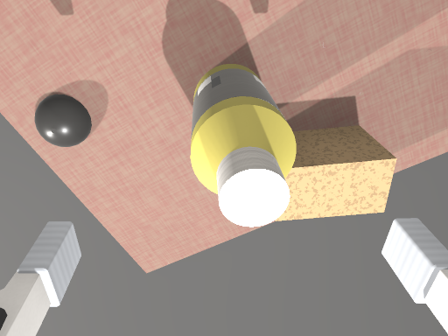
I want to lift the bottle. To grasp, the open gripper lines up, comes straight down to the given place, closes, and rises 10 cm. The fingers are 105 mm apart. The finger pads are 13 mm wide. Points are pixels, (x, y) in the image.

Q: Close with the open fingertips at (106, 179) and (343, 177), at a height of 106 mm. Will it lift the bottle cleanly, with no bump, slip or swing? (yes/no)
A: yes
